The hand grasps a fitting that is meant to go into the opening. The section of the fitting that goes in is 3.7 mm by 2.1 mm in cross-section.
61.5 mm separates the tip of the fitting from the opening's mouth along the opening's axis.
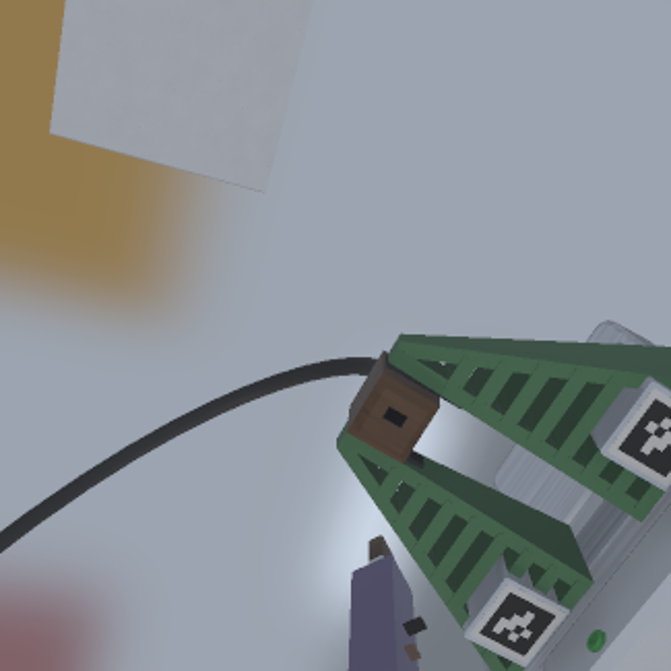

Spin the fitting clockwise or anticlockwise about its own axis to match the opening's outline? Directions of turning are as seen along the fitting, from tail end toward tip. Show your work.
Across its tip, its midline runs from (374, 550) to (387, 544)
Matched to the opening, that would run from (377, 553) to (385, 542)
So it's rolled about 33° clockwise
Answer: Anticlockwise
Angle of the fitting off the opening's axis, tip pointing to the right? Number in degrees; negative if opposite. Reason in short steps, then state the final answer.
Tip at (381, 547)
20 mm back along its center line: (383, 620)
If it were straight, that would be at (379, 623)
The difference has a component of 4.1 px to the right
At about 8.39 px/mm, that's 4.1 / 8.39 = 0.5 mm
Its tail end leans asin(0.5 / 20) = 1° that way, so its tip points to the left
Answer: -1
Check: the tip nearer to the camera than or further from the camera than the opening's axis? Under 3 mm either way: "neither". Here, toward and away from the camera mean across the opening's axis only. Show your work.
Tip at (381, 547), opening at (395, 417)
Gap along the axis ≈ 61.5 mm
Pushed straight in, it lands at (385, 406)
Its miss has a component of 11.1 px nearer to the camera
Scale that way ≈ 4.91 px/mm
Offset = 11.1 / 4.91 = 2.3 mm
Answer: neither
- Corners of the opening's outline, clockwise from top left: (389, 407), (407, 417), (400, 427), (383, 417)
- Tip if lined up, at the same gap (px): (395, 562)
